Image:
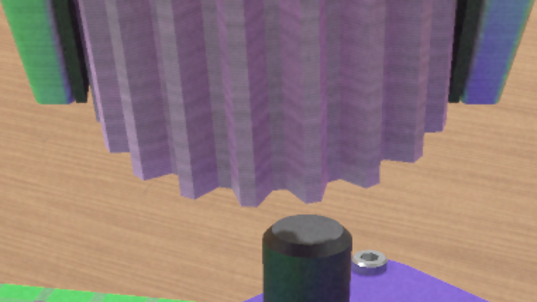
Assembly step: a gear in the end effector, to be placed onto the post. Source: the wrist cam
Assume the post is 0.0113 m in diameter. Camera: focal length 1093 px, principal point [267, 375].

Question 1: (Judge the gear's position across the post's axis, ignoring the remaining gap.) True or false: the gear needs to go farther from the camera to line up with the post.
True
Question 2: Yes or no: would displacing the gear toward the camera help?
No
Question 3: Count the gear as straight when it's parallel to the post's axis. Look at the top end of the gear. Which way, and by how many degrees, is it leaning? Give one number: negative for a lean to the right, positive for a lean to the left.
+2°
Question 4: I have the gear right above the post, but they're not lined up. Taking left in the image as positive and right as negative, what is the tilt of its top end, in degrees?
2°
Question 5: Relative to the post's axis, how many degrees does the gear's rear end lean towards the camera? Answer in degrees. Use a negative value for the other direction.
14
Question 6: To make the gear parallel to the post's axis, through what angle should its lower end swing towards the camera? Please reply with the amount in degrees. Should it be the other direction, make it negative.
14
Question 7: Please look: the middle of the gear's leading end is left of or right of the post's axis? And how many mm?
Left, 4 mm
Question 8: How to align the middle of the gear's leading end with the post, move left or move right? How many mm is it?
Right, 4 mm
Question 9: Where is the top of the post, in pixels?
[307, 228]
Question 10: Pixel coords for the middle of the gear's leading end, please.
[272, 98]
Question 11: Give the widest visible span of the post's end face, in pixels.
71 px
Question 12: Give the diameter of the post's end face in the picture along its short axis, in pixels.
30 px
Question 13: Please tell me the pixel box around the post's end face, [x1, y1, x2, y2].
[272, 214, 342, 244]
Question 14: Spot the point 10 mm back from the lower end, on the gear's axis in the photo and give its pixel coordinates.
[268, 15]
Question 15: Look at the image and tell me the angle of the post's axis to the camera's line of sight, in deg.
65°
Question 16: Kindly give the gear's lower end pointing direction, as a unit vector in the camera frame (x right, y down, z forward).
[0.05, 0.69, 0.72]
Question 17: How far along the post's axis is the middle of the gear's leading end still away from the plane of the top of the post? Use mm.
18 mm
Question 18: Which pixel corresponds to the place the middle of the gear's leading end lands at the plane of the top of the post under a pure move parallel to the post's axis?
[271, 245]
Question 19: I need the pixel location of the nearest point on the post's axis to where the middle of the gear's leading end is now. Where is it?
[310, 84]
